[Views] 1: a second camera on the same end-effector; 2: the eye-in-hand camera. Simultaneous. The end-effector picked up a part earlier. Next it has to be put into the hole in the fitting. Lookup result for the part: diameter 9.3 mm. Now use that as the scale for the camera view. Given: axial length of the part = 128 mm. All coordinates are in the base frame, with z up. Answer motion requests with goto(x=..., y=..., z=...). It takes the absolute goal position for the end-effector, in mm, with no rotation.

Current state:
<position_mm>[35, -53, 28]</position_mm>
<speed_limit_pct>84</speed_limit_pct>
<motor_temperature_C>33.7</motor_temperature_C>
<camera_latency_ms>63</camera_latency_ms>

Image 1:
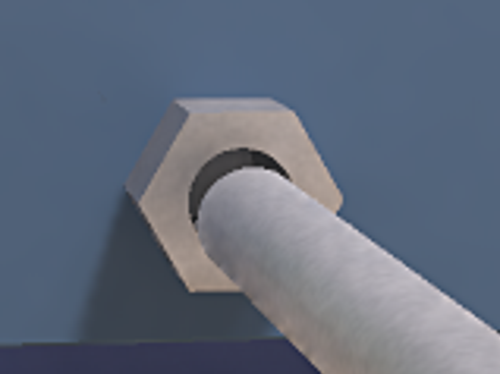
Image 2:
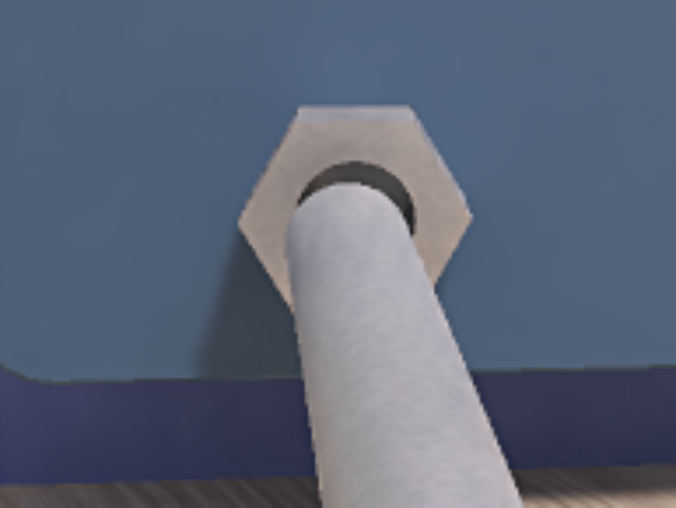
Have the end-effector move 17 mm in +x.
goto(x=52, y=-53, z=28)
